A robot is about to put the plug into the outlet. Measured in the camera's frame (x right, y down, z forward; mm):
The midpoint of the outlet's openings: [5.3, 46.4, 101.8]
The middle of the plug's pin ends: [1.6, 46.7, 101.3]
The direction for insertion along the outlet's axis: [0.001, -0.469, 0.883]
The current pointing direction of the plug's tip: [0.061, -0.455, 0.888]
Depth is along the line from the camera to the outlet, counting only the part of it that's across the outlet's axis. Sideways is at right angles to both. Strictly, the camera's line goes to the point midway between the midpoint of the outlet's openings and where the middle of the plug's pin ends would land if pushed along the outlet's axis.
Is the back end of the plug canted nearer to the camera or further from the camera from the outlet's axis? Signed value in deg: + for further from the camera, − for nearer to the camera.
-1
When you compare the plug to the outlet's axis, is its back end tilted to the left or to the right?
left
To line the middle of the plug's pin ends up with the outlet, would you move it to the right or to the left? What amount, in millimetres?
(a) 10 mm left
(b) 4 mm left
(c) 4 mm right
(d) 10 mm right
c
